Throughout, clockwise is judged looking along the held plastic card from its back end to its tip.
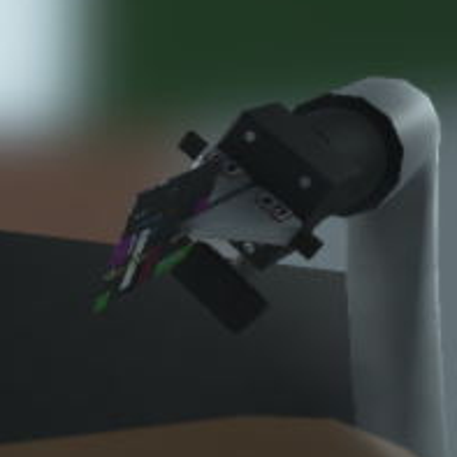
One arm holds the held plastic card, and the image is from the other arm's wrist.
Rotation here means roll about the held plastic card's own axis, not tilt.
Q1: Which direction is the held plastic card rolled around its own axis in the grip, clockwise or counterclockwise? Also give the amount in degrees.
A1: 15 degrees clockwise
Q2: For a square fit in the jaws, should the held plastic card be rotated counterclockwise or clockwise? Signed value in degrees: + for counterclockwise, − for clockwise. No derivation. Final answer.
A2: 15
